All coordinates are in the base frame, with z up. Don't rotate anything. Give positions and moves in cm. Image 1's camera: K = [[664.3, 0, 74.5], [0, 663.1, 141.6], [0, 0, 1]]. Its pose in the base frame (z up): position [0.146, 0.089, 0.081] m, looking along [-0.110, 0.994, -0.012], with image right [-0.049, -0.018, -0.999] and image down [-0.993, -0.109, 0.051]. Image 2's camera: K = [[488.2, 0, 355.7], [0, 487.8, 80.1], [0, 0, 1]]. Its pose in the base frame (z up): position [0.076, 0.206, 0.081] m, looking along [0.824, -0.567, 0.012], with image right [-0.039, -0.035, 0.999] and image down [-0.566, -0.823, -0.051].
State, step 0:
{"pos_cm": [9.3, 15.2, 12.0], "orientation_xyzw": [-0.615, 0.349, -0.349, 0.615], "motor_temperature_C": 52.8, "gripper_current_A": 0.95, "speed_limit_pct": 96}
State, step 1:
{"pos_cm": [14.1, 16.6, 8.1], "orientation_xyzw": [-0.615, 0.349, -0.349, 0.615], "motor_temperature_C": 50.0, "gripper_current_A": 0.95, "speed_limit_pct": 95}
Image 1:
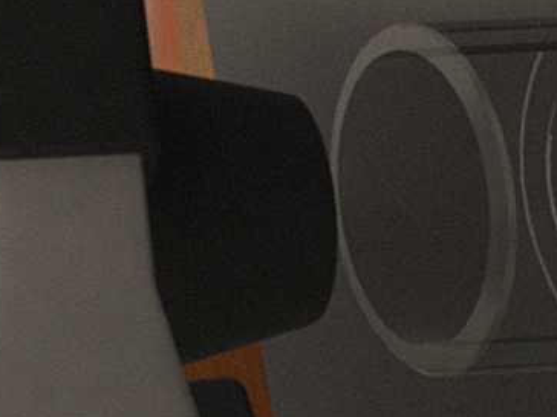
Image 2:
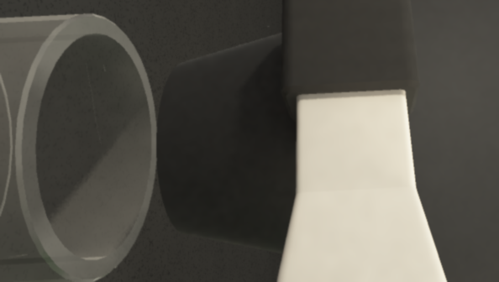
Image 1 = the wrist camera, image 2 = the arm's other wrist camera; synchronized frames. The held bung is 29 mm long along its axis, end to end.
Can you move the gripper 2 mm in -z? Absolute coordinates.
[14.1, 16.6, 7.9]

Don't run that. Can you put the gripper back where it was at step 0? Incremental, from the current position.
[-4.8, -1.4, 3.9]

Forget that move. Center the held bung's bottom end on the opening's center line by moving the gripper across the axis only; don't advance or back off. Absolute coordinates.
[14.1, 16.7, 8.1]
